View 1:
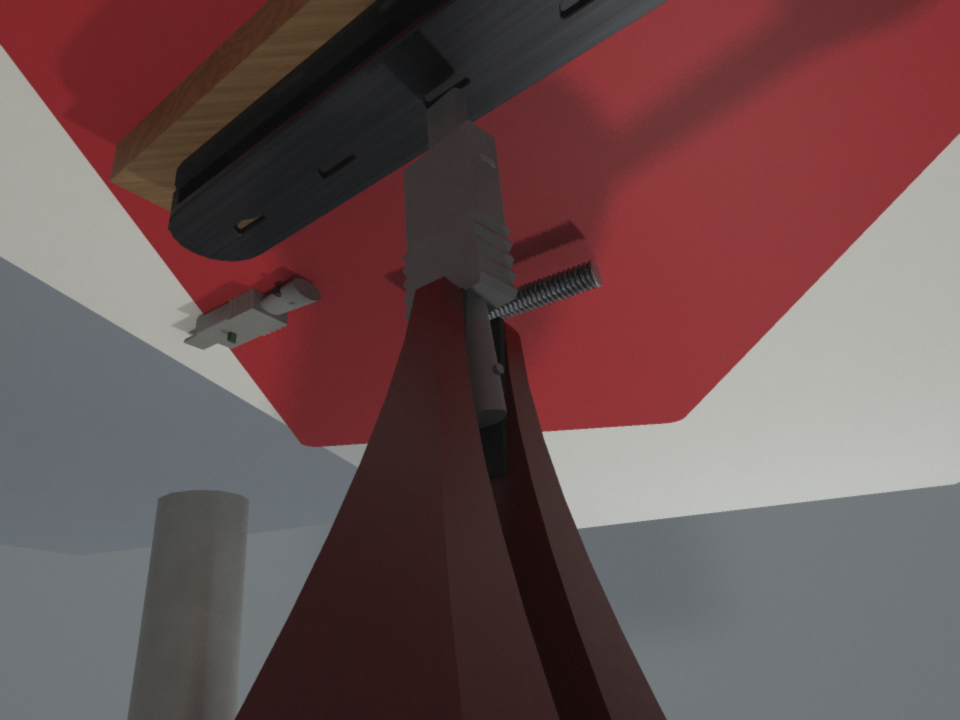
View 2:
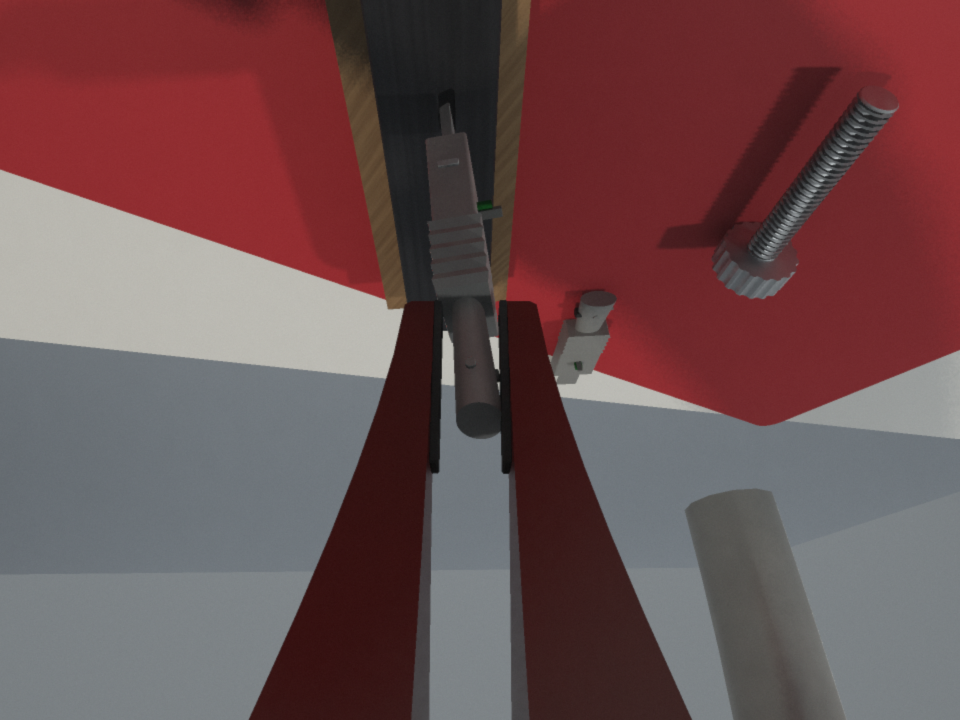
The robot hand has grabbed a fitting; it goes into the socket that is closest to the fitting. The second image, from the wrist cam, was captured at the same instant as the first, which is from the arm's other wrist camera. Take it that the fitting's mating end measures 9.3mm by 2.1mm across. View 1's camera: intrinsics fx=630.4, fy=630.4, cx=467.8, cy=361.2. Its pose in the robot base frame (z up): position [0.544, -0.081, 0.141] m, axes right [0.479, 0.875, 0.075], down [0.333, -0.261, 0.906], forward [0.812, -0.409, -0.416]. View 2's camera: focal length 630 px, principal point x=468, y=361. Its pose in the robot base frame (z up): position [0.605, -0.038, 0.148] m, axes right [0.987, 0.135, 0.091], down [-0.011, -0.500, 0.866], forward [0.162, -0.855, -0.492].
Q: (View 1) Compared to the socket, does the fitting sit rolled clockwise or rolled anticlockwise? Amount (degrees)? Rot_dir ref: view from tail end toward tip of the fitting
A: anticlockwise, 7°
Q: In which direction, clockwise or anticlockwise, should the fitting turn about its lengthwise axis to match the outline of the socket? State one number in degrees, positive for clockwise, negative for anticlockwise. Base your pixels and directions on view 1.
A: 7
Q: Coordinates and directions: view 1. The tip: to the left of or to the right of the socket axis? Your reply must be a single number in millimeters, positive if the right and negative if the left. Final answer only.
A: 0
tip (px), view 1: x=443, y=101
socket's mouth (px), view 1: x=444, y=91
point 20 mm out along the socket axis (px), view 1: x=450, y=173
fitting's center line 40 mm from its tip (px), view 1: x=458, y=282
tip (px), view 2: x=447, y=122
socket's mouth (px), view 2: x=446, y=112
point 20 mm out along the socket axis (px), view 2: x=454, y=186
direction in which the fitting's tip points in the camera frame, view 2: [-0.09, -0.87, 0.49]
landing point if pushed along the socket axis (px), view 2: x=446, y=113
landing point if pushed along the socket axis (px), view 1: x=443, y=92
